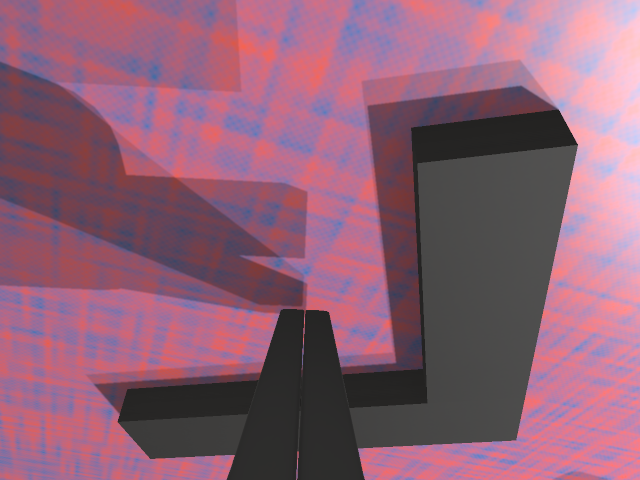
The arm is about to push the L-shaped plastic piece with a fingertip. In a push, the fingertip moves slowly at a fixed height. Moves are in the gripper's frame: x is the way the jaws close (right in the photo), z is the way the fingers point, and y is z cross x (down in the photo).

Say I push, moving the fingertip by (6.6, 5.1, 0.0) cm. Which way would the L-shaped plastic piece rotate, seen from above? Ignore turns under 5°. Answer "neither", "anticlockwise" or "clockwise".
clockwise

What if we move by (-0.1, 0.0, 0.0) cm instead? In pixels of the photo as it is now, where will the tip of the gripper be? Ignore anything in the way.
(300, 322)
